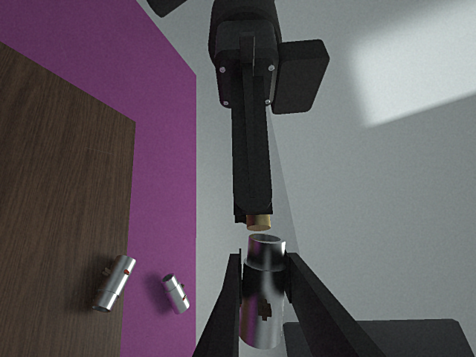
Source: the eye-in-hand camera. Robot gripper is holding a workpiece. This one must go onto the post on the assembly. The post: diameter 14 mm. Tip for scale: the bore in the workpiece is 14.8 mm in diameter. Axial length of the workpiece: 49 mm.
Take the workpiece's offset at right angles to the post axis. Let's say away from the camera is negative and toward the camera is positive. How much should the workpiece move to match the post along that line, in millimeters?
-7.2 mm

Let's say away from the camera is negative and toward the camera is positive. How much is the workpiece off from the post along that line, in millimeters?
+7.2 mm

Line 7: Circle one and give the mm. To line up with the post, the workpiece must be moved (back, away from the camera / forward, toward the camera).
Back, away from the camera, 7.2 mm

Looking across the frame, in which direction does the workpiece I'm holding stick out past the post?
To the right.

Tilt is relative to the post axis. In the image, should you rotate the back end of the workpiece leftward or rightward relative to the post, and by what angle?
Rightward, 8°

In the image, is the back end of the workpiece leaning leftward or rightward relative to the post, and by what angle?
Leftward, 8°

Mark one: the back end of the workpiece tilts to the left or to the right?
left

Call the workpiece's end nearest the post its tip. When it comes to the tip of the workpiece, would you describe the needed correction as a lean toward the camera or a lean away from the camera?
Away

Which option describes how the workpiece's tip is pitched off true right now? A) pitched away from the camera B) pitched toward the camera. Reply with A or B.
B

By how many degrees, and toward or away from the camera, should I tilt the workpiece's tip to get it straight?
26 degrees, away from the camera.
